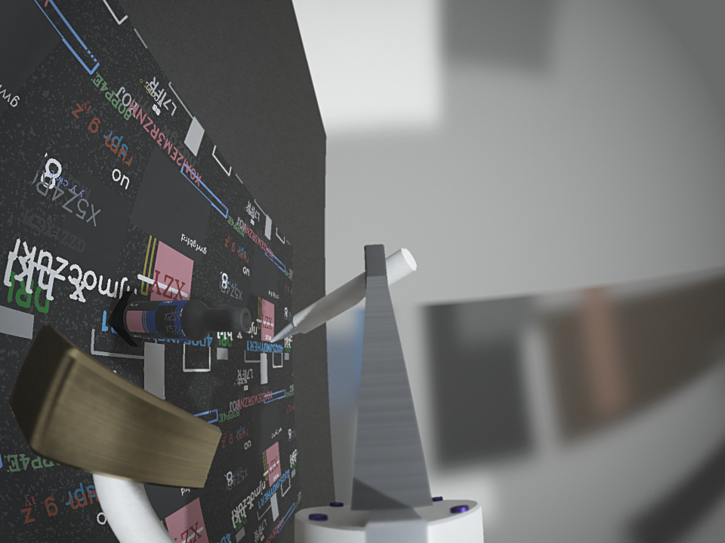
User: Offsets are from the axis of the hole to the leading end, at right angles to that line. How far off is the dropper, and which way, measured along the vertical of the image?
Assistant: 11.9 mm toward the bottom
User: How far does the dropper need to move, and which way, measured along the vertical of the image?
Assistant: 11.9 mm toward the top
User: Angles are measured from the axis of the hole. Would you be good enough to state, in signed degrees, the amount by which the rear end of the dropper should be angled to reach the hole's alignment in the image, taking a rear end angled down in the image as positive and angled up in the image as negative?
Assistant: +22°
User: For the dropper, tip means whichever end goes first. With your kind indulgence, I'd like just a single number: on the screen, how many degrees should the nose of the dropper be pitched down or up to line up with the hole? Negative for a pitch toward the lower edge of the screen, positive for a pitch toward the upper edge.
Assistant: +22°
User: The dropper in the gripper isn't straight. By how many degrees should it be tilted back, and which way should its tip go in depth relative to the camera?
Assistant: 26°, tip toward the camera
